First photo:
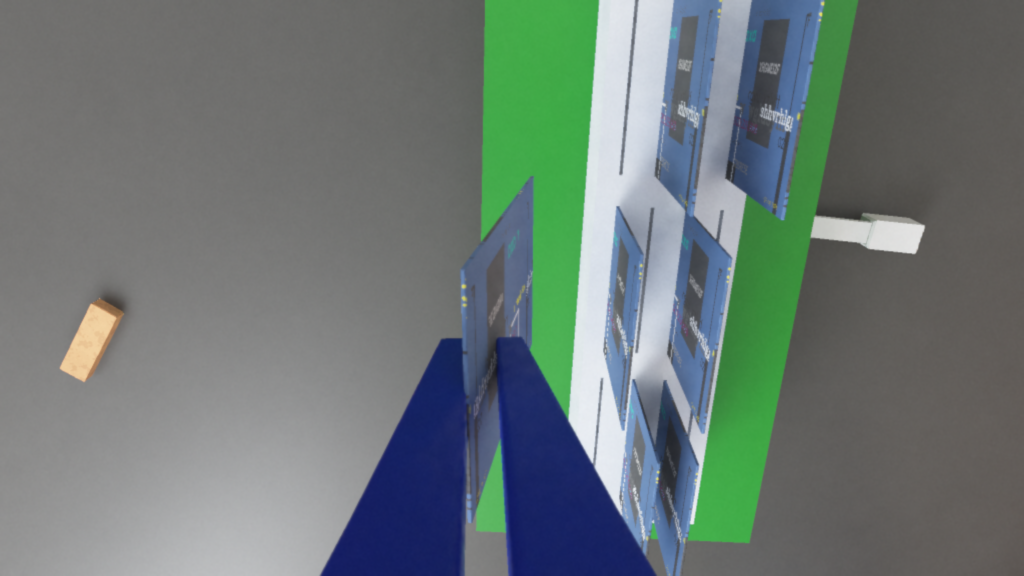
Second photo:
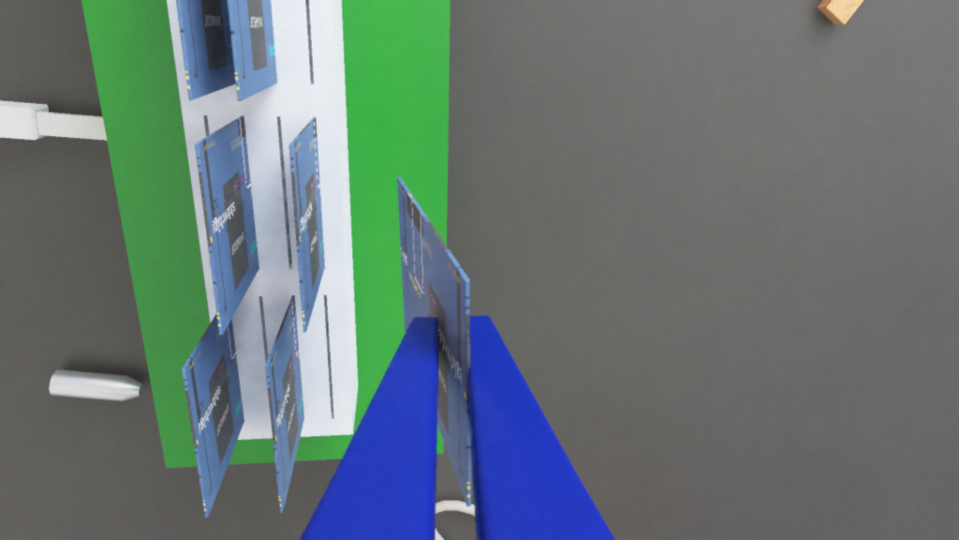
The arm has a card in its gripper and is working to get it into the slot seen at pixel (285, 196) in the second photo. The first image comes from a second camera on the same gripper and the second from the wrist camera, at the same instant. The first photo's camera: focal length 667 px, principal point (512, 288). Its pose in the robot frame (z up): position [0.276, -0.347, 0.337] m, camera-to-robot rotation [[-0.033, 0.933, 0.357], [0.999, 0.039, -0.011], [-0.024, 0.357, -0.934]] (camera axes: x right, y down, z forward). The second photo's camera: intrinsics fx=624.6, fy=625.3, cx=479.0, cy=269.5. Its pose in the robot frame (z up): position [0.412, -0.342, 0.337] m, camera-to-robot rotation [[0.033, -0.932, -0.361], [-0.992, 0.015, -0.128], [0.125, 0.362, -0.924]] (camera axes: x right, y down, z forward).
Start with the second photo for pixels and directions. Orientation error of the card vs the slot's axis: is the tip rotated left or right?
left

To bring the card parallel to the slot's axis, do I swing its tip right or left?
right

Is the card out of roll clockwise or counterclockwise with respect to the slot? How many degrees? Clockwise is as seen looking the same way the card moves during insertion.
2 degrees counterclockwise

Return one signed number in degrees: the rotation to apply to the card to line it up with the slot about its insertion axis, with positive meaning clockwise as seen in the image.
2

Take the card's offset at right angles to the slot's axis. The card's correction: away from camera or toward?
Toward the camera.

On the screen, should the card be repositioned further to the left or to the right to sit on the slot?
It should be repositioned further to the left.

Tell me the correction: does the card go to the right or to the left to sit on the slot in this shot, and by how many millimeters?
To the left, 42 millimeters
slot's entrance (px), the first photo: (644, 283)
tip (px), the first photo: (531, 263)
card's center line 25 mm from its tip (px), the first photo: (518, 292)
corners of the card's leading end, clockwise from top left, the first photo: (530, 180), (533, 180), (532, 339), (529, 339)
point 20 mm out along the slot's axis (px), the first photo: (654, 305)
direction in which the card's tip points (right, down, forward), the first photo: [0.17, -0.34, 0.92]
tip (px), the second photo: (402, 258)
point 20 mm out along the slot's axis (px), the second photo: (274, 212)
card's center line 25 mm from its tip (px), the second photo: (415, 287)
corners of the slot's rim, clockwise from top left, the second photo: (276, 119), (280, 119), (292, 266), (288, 266)
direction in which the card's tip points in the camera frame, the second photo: [-0.27, -0.36, 0.89]
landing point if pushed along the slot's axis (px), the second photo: (401, 234)
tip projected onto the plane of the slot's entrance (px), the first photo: (531, 240)
